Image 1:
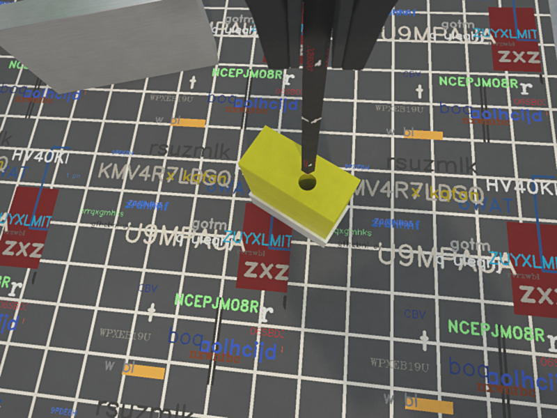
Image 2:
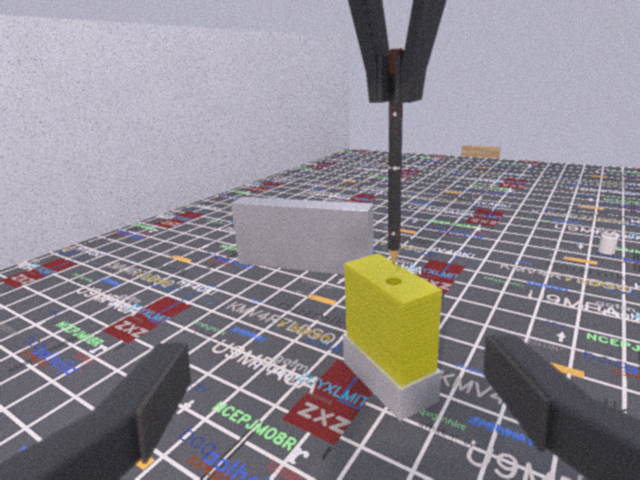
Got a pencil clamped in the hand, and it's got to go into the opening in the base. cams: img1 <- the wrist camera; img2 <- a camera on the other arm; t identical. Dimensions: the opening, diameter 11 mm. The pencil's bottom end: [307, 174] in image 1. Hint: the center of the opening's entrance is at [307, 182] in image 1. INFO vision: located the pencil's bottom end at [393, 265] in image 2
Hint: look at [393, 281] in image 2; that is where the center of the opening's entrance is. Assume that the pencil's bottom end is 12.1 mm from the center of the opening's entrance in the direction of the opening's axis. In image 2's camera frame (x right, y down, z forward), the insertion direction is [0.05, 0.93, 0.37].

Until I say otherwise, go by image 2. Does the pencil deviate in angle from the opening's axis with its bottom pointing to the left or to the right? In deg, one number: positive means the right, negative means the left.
0

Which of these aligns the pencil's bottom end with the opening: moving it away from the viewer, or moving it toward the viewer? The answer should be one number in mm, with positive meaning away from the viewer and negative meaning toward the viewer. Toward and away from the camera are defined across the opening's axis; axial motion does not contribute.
-0.1
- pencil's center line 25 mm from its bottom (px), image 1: [308, 157]
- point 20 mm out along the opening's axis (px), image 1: [308, 169]
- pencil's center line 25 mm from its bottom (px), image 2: [394, 229]
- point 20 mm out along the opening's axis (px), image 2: [394, 254]
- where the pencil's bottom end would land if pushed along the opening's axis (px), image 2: [393, 281]
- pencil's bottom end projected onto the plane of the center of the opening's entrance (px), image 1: [307, 181]

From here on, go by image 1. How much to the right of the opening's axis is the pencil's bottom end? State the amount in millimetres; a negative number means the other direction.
-0.1
